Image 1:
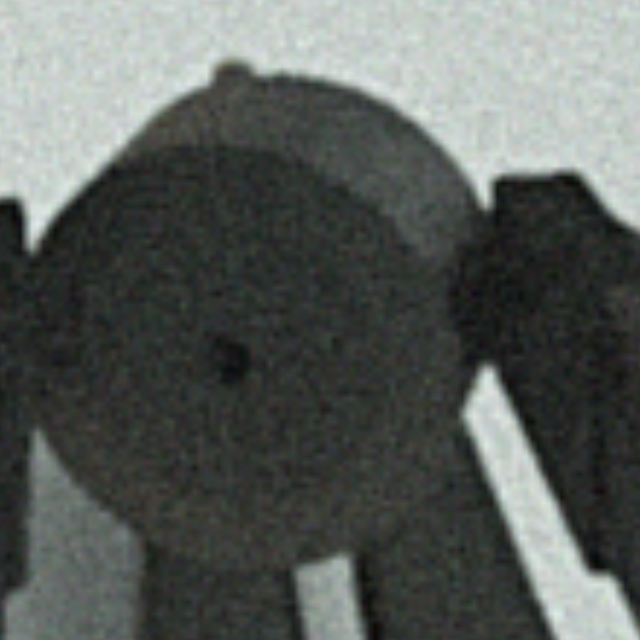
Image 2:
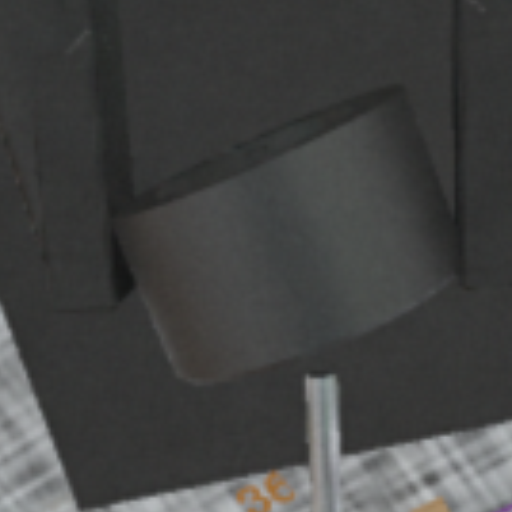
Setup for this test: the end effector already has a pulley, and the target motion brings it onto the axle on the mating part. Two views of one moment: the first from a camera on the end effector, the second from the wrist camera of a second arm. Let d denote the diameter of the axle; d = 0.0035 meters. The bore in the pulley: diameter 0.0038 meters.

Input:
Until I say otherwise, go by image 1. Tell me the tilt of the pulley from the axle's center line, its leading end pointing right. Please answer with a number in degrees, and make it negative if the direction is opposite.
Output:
19
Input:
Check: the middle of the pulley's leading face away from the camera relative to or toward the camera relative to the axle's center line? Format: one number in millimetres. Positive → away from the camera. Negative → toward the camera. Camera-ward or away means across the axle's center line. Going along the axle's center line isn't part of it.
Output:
-3
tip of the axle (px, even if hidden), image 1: [288, 283]
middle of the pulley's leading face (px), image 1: [291, 268]
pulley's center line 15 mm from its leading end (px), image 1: [245, 337]
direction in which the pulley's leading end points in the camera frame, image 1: [0.40, -0.30, 0.87]
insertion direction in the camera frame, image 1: [0.09, -0.27, 0.96]
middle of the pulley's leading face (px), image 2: [319, 318]
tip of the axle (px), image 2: [321, 374]
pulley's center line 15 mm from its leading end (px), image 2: [269, 193]
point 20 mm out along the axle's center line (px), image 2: [313, 191]
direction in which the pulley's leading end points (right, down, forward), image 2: [0.41, 0.87, 0.27]
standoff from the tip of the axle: 6 mm
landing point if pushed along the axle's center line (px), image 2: [321, 367]
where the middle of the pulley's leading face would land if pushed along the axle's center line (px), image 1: [286, 247]
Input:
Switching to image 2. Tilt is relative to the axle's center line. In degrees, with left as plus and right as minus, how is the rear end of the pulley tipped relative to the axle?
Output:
+19°
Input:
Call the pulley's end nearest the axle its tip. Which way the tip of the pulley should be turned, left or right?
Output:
It should be turned to the left.
